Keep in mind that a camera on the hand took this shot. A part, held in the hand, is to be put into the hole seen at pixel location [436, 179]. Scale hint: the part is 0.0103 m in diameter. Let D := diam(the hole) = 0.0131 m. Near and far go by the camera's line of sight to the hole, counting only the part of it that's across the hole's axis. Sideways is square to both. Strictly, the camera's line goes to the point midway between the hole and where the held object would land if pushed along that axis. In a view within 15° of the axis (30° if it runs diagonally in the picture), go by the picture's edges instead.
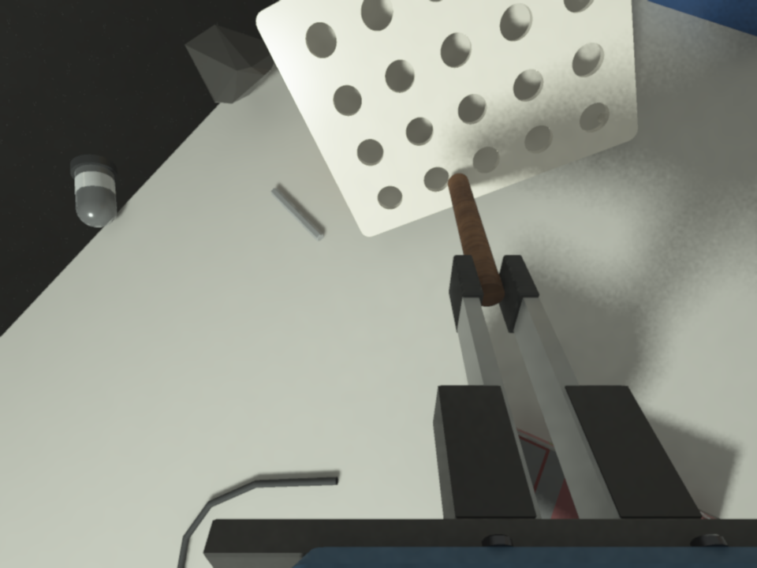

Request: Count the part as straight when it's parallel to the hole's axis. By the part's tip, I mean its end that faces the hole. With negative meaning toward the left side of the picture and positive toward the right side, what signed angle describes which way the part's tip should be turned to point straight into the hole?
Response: -2°
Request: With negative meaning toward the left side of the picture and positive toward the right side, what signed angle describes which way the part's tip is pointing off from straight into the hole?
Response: +2°
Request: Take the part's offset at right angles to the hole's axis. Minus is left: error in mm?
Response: 9 mm
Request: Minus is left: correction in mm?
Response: -9 mm
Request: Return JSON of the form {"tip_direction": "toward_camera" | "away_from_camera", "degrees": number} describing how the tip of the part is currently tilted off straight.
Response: {"tip_direction": "toward_camera", "degrees": 2}
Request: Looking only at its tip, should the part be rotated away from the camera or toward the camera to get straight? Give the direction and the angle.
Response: Away from the camera, 2°
